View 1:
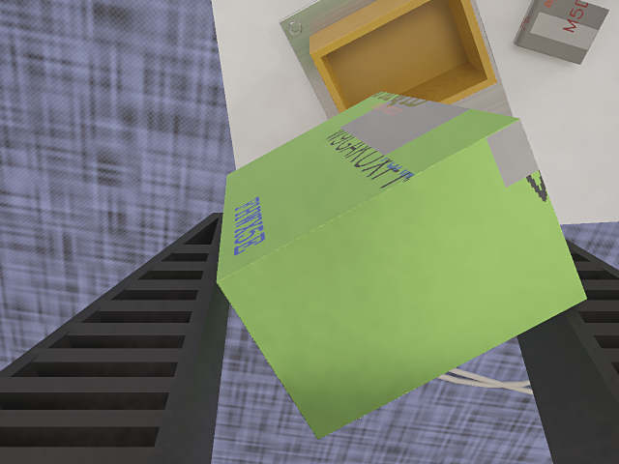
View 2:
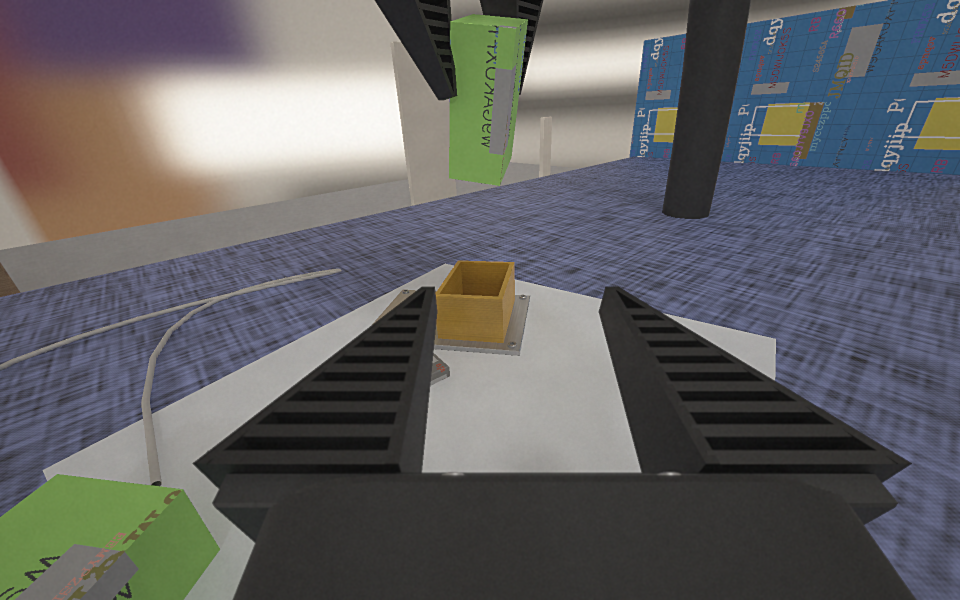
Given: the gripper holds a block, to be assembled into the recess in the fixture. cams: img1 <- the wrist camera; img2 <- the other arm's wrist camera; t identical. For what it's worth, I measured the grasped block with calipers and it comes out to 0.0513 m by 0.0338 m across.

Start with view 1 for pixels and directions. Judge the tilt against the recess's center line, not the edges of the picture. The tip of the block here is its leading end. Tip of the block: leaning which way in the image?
Left
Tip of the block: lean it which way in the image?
Right
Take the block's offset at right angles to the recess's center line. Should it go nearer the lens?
Yes
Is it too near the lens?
No
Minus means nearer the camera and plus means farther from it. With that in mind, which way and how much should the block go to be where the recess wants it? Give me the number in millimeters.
-5.6 mm
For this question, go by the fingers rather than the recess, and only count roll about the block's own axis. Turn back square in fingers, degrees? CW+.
+27.5°
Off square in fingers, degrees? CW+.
-27.5°
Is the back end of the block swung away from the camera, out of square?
No
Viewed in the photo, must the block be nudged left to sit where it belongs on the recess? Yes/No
No
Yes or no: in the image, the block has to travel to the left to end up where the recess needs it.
No
